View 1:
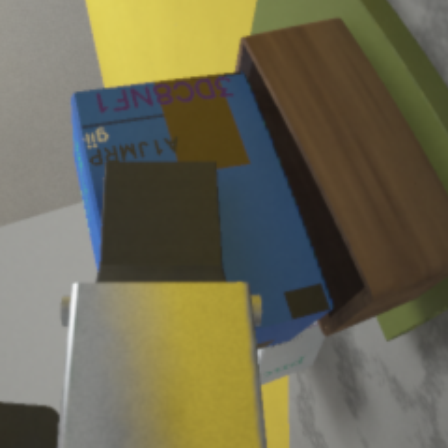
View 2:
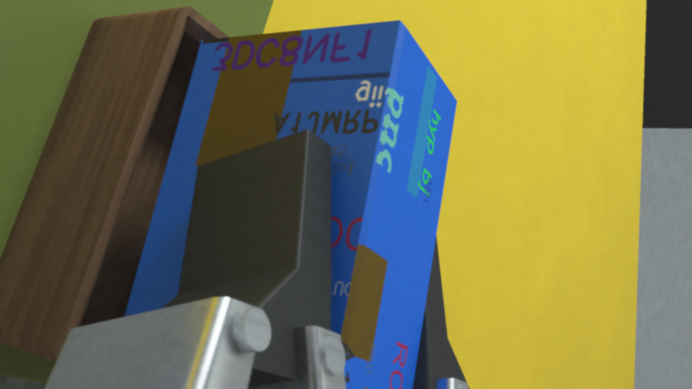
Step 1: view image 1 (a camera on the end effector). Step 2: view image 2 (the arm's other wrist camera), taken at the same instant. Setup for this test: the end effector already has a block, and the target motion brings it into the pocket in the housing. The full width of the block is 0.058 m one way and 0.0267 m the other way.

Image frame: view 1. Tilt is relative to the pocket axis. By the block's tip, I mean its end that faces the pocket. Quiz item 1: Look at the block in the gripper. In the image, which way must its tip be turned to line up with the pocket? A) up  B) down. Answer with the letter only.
A
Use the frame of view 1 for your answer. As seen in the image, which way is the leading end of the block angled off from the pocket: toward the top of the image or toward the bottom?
bottom
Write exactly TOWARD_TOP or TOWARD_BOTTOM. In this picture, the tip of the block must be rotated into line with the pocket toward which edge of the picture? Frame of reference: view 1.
TOWARD_TOP
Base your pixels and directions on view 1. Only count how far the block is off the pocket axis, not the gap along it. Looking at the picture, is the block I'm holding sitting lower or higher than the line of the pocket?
lower
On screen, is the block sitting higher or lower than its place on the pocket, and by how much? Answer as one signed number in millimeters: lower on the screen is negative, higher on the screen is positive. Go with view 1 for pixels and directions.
-2.7 mm
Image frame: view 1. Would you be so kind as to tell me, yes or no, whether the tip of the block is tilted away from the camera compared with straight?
Yes
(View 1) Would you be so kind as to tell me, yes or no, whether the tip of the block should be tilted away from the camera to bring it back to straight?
No
